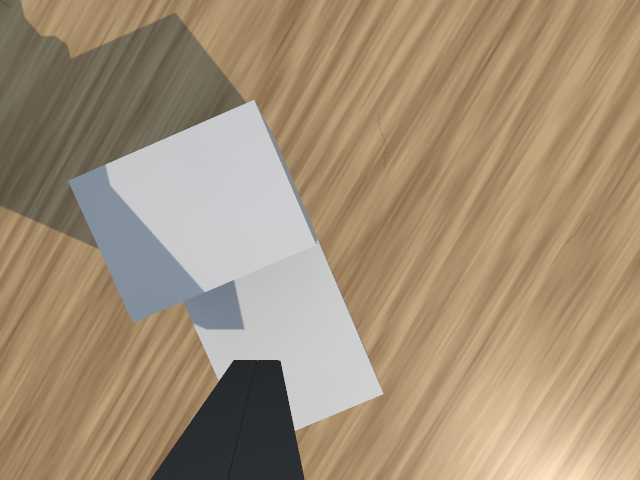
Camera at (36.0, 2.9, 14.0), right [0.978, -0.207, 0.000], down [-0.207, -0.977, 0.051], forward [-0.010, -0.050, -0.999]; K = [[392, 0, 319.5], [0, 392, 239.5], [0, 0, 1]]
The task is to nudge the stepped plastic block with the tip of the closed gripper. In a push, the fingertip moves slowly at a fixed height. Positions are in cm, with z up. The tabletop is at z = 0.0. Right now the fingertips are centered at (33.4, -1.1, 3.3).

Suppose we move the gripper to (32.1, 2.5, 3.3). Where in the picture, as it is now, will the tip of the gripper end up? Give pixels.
(182, 266)

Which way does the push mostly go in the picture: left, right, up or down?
up

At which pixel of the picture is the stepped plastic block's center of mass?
(239, 255)

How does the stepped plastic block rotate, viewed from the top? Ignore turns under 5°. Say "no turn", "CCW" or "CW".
CW
